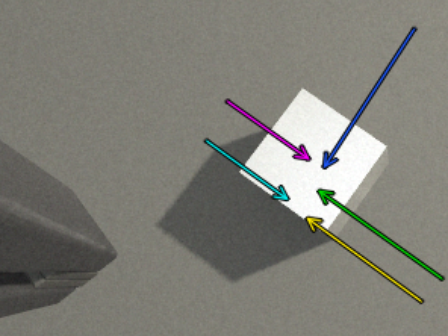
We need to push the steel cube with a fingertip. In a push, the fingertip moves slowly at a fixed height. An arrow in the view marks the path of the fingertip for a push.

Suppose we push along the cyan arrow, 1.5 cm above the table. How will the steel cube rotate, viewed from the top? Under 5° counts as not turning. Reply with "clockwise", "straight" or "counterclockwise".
counterclockwise

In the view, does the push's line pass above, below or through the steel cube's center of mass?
Below it

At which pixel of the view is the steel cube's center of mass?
(319, 167)

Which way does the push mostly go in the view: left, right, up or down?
right

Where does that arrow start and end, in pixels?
From (206, 140) to (287, 198)
